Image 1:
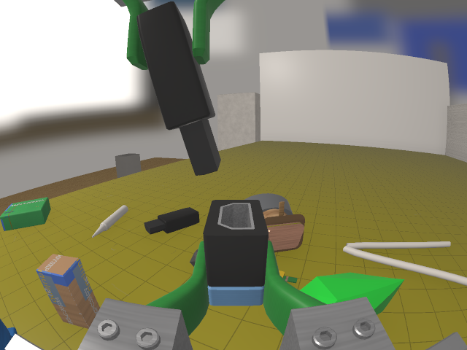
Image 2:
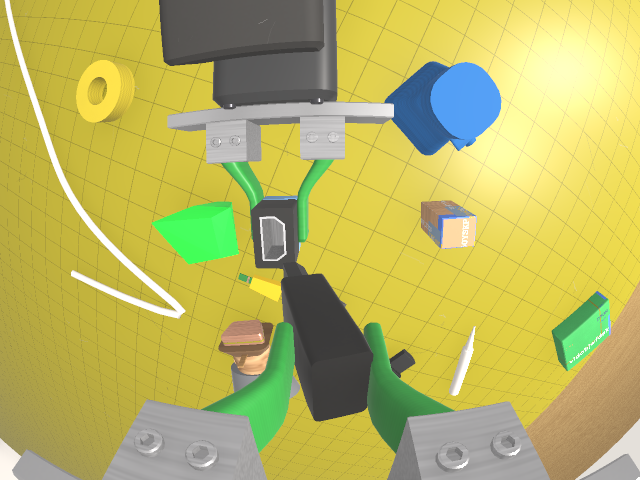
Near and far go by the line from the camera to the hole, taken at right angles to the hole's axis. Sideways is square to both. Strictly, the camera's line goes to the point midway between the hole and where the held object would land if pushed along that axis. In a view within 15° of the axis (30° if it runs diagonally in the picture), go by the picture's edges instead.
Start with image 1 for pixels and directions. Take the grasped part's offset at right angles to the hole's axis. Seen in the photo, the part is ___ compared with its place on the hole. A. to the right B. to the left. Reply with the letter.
B

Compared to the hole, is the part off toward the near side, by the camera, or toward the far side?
Toward the far side, 13.2 mm.

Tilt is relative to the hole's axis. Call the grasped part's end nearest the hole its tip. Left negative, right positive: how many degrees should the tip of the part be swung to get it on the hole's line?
-16°

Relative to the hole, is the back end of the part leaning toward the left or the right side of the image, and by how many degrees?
Toward the left side, 16 degrees
